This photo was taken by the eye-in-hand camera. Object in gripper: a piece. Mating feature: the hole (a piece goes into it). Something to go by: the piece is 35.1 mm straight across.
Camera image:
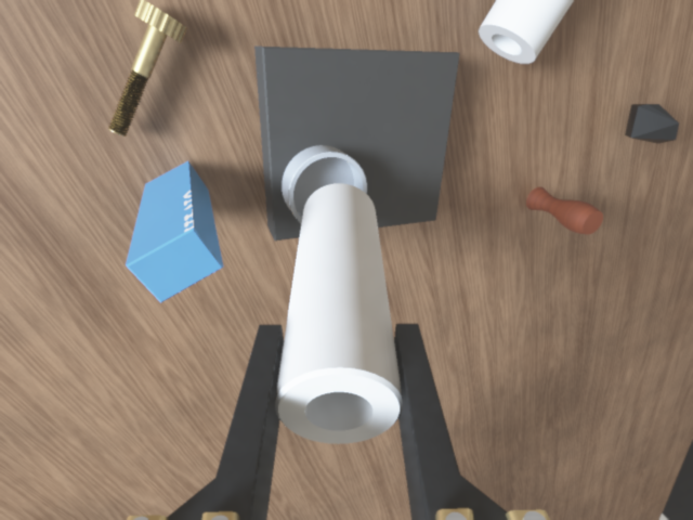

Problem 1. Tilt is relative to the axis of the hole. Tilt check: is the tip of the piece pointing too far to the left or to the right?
right
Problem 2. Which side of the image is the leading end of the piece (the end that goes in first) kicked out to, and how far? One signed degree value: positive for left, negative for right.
-19°
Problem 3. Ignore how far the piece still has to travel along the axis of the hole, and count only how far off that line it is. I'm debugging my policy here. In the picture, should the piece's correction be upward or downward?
Upward
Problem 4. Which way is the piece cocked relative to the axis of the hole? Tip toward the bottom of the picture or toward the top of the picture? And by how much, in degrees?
8° up
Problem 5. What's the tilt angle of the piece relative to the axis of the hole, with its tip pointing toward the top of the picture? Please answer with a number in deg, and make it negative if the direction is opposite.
+8
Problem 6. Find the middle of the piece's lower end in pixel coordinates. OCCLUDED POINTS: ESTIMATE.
[339, 216]
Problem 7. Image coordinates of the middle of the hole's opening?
[329, 193]
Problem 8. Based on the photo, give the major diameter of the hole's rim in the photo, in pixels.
74
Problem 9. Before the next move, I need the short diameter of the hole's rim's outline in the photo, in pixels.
66
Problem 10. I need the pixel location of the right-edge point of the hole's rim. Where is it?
[363, 189]
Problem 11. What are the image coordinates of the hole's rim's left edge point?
[293, 198]
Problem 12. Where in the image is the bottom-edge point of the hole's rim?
[330, 227]
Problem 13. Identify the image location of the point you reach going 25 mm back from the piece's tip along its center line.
[339, 245]
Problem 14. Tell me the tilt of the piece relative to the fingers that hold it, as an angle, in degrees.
0
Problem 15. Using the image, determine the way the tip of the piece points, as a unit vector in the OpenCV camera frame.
[-0.01, -0.60, 0.80]
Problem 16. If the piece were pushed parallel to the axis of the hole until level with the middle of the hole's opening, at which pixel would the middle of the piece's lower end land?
[330, 206]
